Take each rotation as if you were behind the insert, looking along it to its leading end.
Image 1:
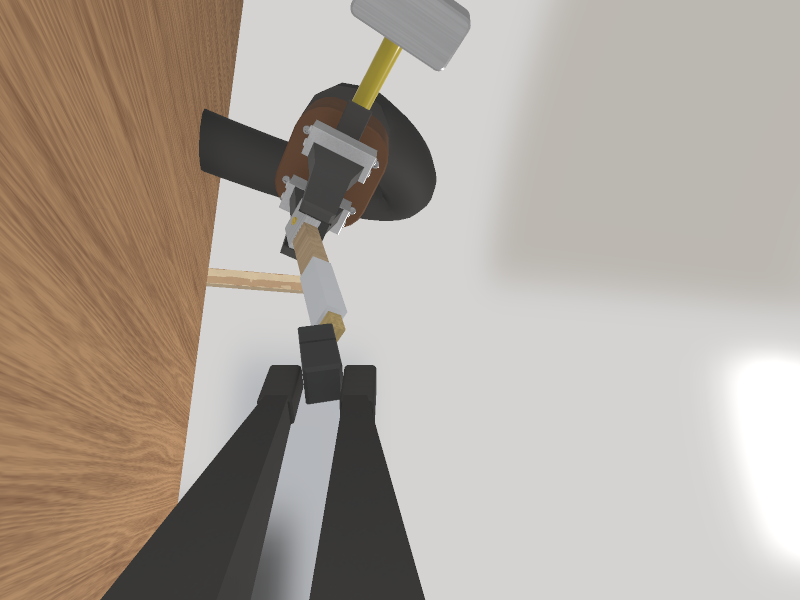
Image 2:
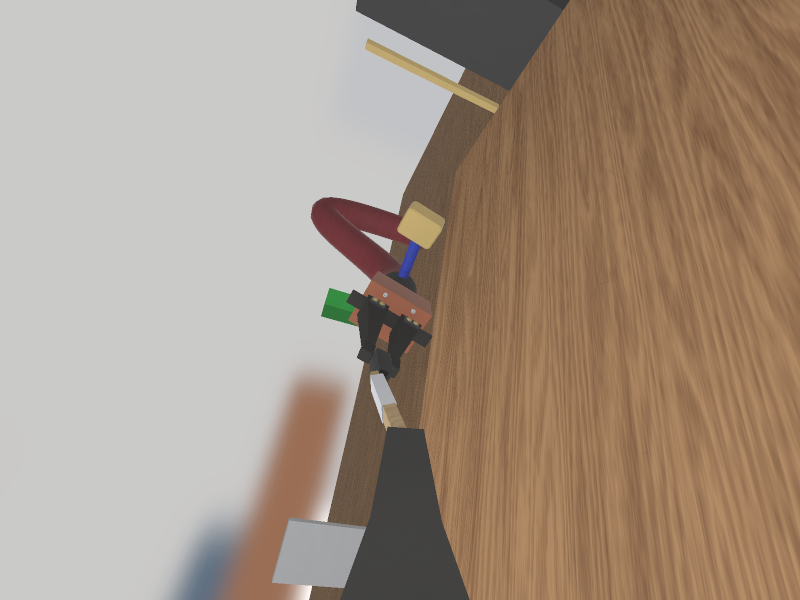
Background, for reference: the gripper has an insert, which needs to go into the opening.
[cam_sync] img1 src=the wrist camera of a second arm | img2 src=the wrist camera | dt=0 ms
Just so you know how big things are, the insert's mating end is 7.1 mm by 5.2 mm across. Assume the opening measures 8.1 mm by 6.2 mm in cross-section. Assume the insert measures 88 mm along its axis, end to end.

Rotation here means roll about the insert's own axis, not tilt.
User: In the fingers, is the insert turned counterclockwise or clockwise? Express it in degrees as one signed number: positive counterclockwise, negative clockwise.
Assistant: +6
